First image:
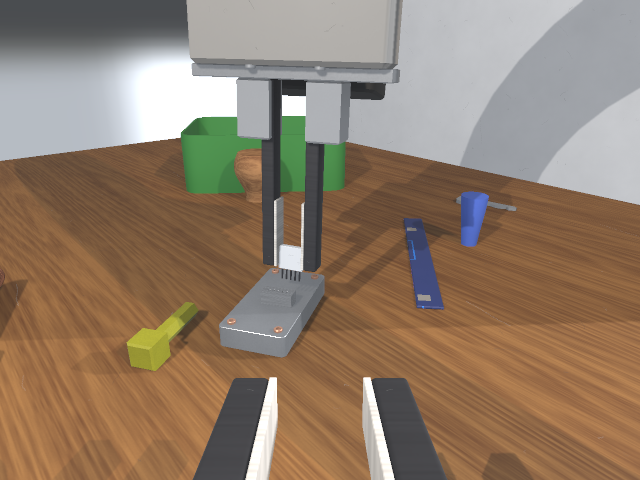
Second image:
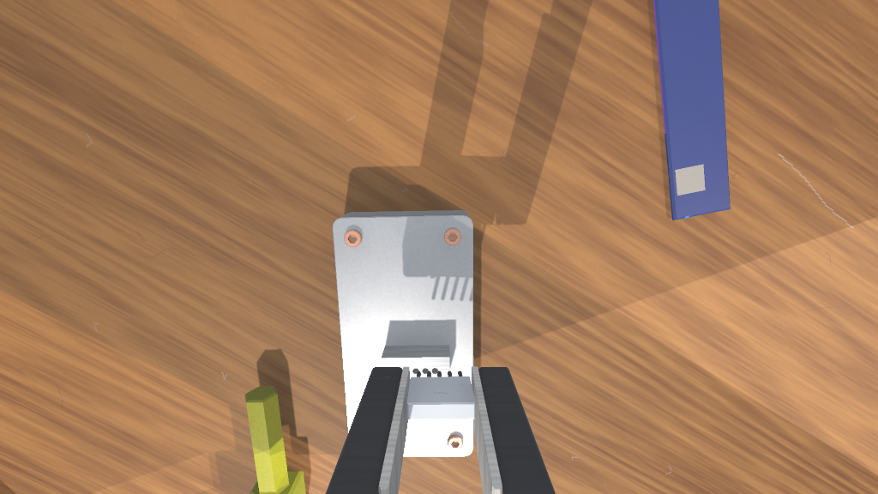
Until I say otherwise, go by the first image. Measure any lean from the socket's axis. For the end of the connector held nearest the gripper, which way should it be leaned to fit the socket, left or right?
left

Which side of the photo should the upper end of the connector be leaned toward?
The left.

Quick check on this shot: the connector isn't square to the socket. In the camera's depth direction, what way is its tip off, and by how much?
Toward the camera, 5°

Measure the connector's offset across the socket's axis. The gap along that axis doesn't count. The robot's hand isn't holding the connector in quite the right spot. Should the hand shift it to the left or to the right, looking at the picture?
It should shift it to the left.

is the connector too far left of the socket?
no

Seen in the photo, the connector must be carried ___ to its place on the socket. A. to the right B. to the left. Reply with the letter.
B
